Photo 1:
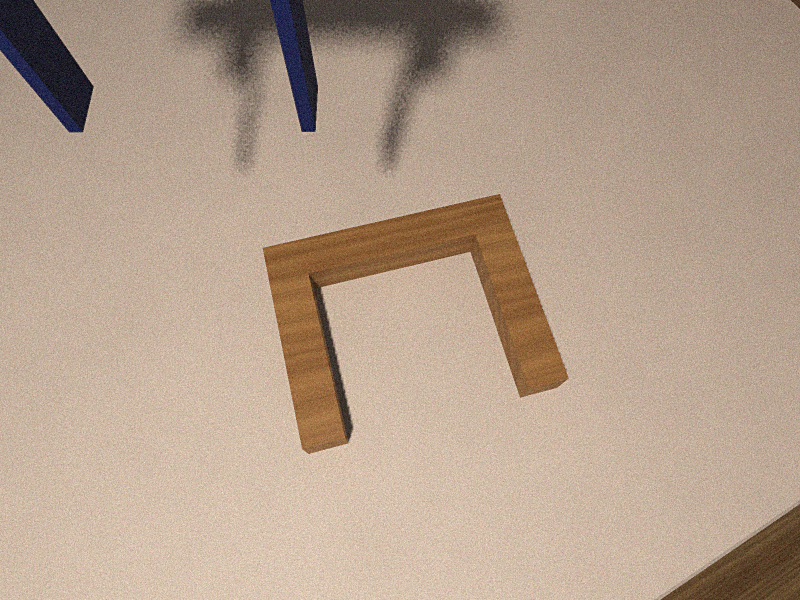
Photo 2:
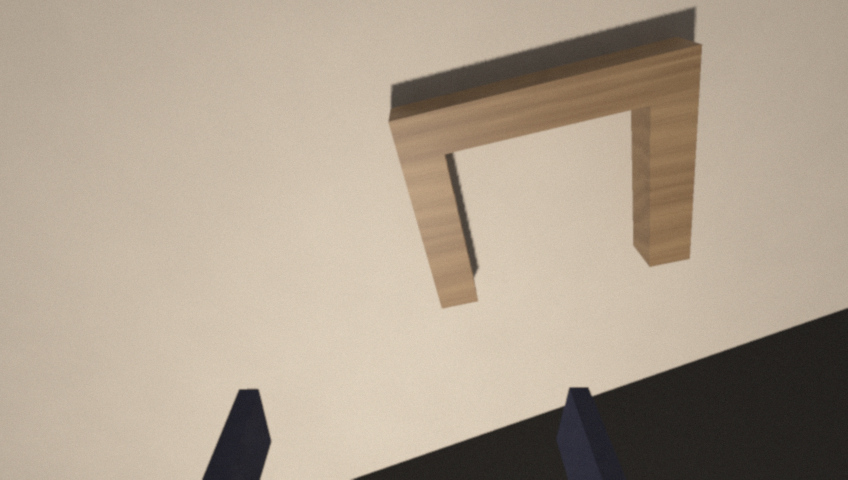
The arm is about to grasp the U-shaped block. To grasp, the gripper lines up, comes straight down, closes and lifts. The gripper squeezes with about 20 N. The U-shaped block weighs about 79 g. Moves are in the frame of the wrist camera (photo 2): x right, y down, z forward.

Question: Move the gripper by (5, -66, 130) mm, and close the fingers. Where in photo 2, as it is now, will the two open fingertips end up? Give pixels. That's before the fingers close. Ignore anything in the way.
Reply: (365, 179) and (492, 179)

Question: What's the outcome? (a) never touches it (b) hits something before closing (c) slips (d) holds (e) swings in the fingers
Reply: d

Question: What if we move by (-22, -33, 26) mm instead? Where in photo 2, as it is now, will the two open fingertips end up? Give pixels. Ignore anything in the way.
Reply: (216, 252) and (450, 253)

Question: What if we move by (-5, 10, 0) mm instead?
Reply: (243, 461) and (538, 458)

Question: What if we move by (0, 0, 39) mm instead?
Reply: (312, 364) and (523, 363)

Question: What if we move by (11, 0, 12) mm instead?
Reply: (330, 395) and (594, 394)

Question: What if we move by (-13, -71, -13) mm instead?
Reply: (172, 50) and (511, 53)

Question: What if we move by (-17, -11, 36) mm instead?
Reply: (249, 329) and (465, 329)

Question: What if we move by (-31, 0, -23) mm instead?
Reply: (19, 468) and (409, 465)
